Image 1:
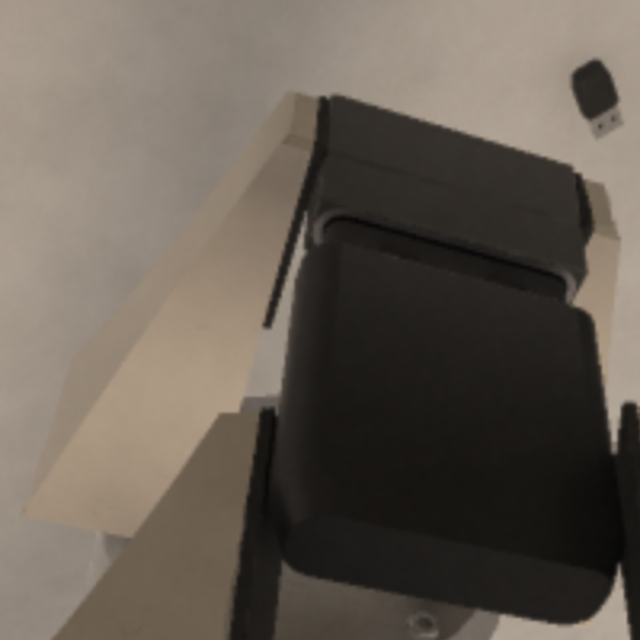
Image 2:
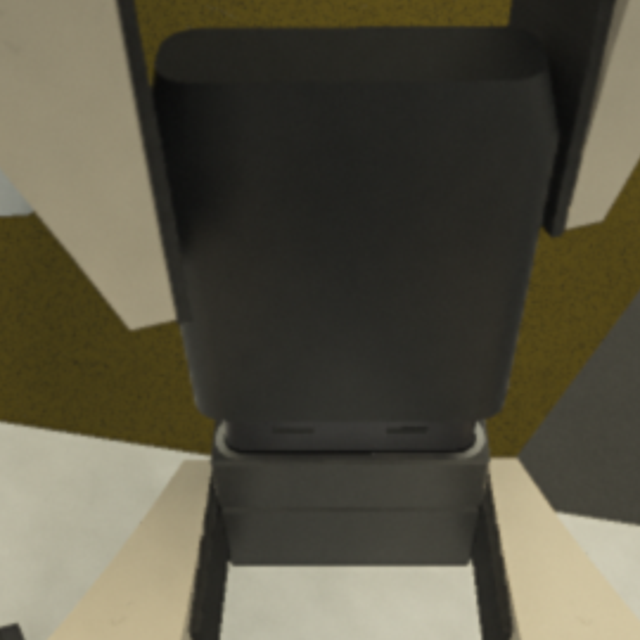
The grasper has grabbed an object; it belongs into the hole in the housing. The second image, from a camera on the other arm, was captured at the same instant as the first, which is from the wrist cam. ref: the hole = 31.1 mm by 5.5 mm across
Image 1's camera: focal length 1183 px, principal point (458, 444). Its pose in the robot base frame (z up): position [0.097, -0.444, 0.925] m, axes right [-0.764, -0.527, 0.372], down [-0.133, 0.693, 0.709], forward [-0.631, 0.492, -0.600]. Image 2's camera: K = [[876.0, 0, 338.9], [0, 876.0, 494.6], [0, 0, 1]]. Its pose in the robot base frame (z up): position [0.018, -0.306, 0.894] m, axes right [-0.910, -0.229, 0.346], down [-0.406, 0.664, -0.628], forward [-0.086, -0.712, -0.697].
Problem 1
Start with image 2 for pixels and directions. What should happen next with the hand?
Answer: It's lined up and straight, so guide it straight in.

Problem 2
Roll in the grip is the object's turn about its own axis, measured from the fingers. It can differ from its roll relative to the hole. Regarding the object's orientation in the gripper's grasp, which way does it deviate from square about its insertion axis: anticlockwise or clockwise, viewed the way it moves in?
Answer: Clockwise
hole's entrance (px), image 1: (447, 262)
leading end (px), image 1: (446, 264)
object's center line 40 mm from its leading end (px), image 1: (450, 518)
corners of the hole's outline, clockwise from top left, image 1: (329, 210), (573, 277), (555, 310), (317, 246)
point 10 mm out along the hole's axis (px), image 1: (447, 316)
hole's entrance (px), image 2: (349, 436)
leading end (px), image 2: (349, 436)
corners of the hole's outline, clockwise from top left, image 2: (227, 420), (472, 419), (476, 453), (223, 454)
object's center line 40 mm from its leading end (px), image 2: (350, 130)
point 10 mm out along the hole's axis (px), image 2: (349, 378)
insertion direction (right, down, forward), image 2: [0.01, 0.61, 0.79]
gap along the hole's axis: 0.2 mm
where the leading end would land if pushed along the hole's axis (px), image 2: (349, 437)
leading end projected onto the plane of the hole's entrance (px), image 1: (446, 263)
